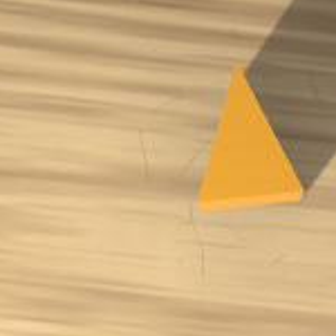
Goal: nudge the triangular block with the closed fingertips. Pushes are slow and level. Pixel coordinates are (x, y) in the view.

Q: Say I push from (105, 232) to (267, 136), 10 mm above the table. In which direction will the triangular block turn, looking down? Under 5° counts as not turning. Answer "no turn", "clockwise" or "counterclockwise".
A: no turn
